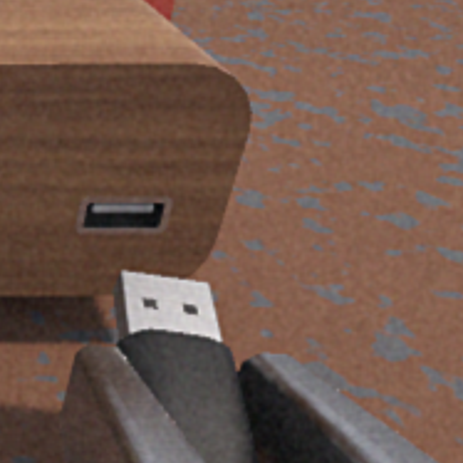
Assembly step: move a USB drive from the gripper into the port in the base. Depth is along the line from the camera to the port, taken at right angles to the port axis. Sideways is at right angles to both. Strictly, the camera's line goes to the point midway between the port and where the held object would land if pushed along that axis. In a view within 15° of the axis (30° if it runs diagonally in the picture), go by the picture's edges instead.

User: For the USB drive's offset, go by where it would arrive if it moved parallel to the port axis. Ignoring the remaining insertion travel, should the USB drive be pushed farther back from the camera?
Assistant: No.

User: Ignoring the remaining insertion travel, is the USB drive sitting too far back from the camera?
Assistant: Yes.

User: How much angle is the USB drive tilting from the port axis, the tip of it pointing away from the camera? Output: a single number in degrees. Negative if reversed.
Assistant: -4.6

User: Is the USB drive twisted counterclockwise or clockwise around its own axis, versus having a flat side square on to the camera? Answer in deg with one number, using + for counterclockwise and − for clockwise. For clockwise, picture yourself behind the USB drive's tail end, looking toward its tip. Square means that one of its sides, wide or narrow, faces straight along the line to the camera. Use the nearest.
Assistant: -23.3

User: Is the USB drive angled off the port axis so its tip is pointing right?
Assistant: yes

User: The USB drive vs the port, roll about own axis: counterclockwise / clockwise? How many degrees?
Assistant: 3.0° clockwise

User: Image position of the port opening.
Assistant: [123, 215]

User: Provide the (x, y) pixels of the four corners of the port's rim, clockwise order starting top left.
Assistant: [87, 202], [165, 202], [158, 228], [82, 228]

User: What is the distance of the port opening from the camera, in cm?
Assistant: 13.7 cm

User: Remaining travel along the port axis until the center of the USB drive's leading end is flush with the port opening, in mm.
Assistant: 17.5 mm

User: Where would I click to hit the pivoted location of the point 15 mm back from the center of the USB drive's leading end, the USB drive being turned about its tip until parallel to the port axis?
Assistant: [201, 356]

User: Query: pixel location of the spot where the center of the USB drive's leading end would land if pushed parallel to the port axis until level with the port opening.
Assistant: [121, 222]
